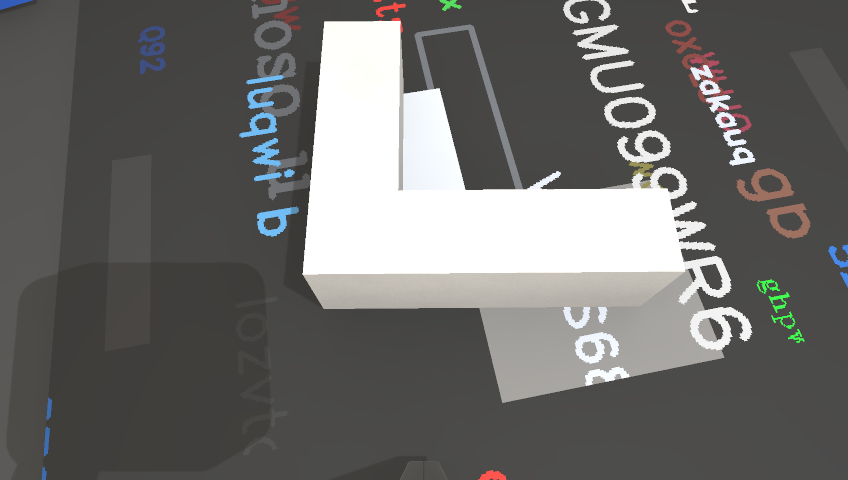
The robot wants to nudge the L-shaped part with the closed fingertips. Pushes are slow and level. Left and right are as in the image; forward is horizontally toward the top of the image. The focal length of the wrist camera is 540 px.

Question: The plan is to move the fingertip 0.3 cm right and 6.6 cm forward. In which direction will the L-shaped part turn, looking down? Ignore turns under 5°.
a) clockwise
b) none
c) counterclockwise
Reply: b
